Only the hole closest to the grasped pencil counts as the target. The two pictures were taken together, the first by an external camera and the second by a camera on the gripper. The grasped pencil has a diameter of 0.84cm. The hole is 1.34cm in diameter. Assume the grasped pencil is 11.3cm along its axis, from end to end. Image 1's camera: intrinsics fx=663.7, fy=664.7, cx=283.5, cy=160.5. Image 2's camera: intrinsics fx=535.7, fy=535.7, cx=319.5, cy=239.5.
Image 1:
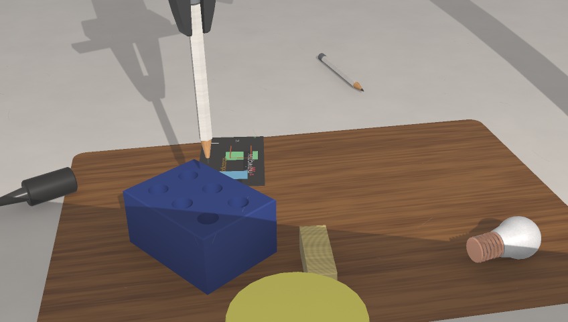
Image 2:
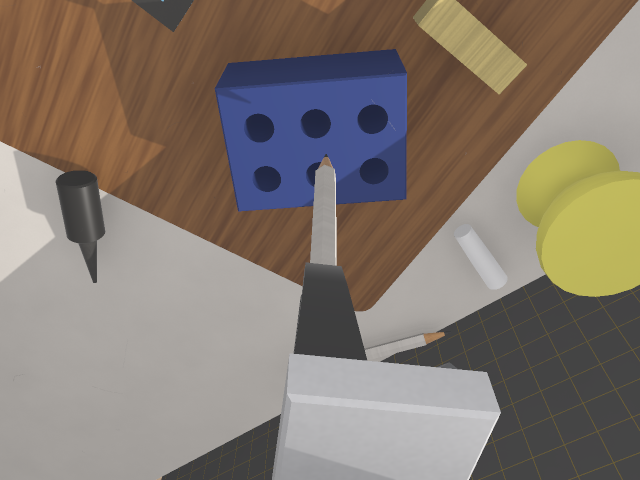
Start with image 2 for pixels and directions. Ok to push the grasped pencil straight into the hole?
No. Shift the grasped pencil 4.5 mm left and 4.8 mm to the near side. Then slide it straight in.
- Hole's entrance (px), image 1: (212, 188)
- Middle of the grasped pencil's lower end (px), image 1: (208, 163)
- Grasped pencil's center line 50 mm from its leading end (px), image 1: (201, 89)
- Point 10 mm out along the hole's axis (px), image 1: (211, 175)
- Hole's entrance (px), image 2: (315, 123)
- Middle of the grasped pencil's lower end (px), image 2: (326, 155)
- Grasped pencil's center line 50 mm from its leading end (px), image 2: (324, 218)
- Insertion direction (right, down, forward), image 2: [0.00, -0.55, 0.84]
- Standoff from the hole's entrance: 22.3 mm
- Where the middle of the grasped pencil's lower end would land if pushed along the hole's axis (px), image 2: (325, 134)
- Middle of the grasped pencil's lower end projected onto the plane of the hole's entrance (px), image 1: (210, 193)
